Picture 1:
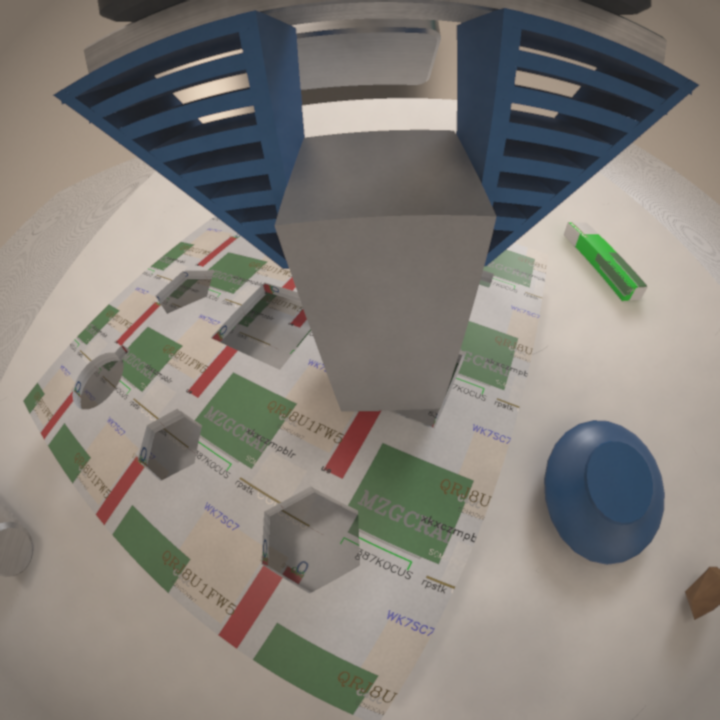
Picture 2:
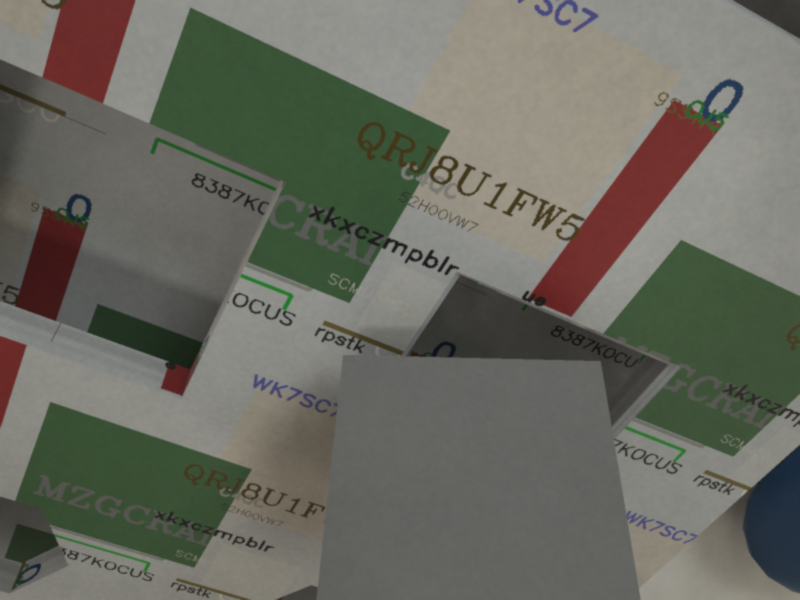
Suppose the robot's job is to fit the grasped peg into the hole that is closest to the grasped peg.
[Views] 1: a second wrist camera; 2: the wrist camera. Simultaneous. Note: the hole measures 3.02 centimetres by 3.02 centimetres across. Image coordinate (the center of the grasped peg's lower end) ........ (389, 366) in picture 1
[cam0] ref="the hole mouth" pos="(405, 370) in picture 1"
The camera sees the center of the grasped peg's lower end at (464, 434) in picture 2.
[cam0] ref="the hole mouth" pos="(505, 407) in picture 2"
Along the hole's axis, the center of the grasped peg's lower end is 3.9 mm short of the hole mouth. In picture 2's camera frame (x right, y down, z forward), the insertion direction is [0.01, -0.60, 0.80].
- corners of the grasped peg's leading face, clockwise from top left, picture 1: (344, 329), (431, 325), (440, 408), (341, 411)
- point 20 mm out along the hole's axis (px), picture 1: (409, 328)
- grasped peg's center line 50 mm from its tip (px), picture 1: (385, 244)
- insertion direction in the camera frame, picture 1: [0.06, 0.62, 0.79]
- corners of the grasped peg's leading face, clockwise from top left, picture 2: (342, 354), (600, 361), (566, 500), (353, 494)
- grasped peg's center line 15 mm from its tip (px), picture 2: (467, 540)
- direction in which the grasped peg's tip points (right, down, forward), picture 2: [0.04, -0.71, 0.70]
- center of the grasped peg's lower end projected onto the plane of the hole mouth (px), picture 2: (463, 413)
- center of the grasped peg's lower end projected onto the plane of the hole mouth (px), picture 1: (389, 373)
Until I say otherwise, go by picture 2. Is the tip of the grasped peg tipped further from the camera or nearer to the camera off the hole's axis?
nearer
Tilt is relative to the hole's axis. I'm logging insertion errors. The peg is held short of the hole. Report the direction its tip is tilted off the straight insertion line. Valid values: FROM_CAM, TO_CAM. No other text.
TO_CAM
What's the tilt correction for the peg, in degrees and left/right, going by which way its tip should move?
3° left
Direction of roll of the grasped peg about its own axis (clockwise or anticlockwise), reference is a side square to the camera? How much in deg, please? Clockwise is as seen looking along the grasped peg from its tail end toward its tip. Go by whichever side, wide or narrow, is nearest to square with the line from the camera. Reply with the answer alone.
clockwise, 4°
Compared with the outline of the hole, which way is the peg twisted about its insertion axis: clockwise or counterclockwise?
It's twisted counterclockwise.
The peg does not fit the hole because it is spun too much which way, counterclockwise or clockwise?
counterclockwise
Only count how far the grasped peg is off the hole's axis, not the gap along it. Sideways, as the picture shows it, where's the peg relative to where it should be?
Too far left
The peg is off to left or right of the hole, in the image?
Left
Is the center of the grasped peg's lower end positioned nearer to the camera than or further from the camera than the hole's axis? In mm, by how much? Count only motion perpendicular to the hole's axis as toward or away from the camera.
further, 0.4 mm
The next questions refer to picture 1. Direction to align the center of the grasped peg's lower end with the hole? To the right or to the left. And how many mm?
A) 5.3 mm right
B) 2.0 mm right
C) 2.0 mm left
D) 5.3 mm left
A
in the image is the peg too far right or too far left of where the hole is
too far left
